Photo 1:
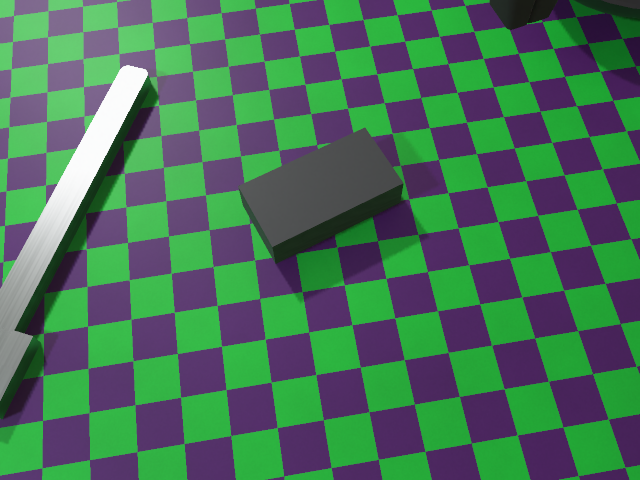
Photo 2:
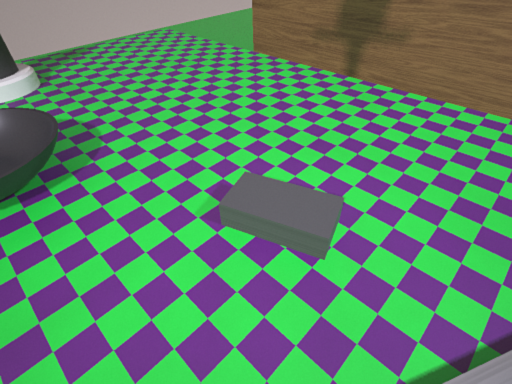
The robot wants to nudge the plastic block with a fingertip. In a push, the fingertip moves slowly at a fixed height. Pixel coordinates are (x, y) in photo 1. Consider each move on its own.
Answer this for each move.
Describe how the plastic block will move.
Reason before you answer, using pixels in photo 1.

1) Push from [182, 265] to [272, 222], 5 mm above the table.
Center of mass: [321, 194]
The line of the push goes through the center of mass.
That leaves almost no lever to turn it.
Answer: It slides along with almost no turn.

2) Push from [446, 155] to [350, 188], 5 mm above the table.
Center of mass: [321, 194]
Looking along the push, its line passes 1 mm right of the center of mass.
That leaves almost no lever to turn it.
Answer: It slides along with almost no turn.

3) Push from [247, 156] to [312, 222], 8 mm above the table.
Center of mass: [321, 194]
Looking along the push, its line passes 12 mm right of the center of mass.
Pushing on the right turns it counterclockwise.
Answer: It slides, and turns counterclockwise by about 40° (seen from above).

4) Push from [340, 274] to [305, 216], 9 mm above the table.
Center of mass: [321, 194]
Looking along the push, its line passes 12 mm left of the center of mass.
Pushing on the left turns it clockwise.
Answer: It slides, and turns clockwise by about 20° (seen from above).

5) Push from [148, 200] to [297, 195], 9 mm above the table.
Center of mass: [321, 194]
The line of the push goes through the center of mass.
That leaves almost no lever to turn it.
Answer: It slides along with almost no turn.
